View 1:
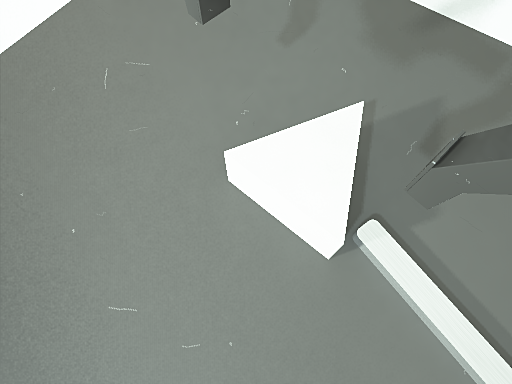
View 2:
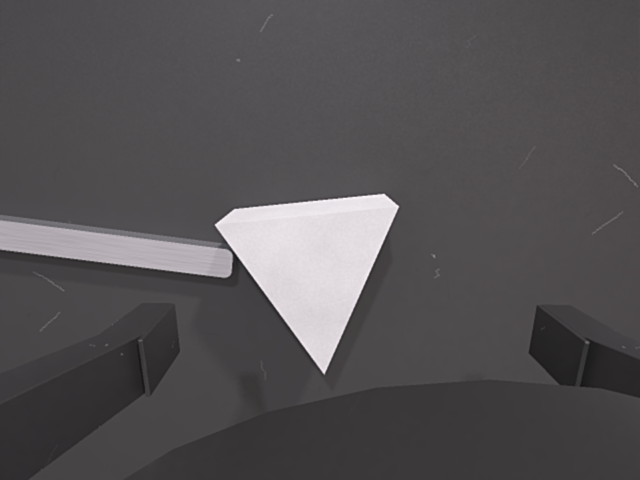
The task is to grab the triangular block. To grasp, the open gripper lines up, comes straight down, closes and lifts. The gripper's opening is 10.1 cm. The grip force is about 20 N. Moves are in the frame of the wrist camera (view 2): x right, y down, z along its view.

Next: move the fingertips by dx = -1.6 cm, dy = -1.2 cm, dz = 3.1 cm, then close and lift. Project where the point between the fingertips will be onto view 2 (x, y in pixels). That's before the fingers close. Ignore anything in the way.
(303, 274)

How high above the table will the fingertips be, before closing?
3.6 cm

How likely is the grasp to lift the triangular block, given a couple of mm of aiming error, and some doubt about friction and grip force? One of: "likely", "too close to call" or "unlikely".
unlikely

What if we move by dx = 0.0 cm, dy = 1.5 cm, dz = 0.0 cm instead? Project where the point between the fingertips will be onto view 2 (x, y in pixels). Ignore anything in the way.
(354, 380)

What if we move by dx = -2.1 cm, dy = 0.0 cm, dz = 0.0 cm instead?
(279, 328)

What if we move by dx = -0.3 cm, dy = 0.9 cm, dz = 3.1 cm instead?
(339, 332)

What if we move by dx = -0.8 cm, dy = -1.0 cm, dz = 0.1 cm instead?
(327, 293)

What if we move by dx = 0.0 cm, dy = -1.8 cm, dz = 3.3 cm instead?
(346, 259)

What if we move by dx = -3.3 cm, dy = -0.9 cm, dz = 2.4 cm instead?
(255, 286)

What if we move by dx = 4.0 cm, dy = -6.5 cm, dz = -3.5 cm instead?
(584, 30)
